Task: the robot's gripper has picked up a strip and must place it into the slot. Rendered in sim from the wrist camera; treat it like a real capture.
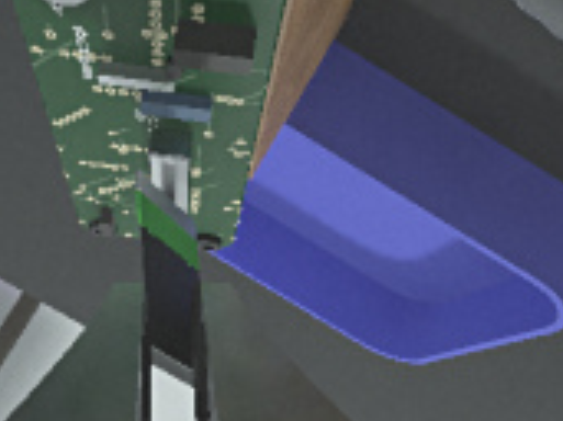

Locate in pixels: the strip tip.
(166, 197)
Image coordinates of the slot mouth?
(168, 190)
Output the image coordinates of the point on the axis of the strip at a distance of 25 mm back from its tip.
(178, 336)
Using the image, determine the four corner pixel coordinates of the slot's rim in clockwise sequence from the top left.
(162, 163), (174, 165), (173, 213), (163, 212)
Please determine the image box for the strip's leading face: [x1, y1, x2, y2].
[134, 169, 194, 222]
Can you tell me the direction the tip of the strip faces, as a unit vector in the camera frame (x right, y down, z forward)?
[-0.07, -0.90, 0.44]
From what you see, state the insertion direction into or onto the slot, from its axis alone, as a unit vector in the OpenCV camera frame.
[0.15, -0.96, 0.25]
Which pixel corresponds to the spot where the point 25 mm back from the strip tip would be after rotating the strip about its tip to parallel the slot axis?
(141, 345)
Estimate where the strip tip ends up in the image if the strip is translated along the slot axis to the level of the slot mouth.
(169, 174)
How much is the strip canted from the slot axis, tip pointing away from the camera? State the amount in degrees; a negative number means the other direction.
12.3
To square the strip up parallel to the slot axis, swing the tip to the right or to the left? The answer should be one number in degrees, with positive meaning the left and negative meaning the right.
-11.8
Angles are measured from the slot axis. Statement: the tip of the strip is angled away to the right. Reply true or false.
false
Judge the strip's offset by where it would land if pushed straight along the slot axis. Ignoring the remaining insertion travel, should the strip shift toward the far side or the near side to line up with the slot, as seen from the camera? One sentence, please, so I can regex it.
It should shift toward the far side.
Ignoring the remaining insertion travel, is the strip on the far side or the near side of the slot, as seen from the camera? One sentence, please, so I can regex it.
It is on the near side.
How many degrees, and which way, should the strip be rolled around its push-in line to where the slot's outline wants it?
31.2° clockwise.
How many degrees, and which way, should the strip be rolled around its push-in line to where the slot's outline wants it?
31.2° clockwise.
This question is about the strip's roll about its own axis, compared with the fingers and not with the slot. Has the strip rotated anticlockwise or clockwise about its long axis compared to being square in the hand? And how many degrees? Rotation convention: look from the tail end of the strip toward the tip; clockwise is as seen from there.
anticlockwise, 31.6 degrees
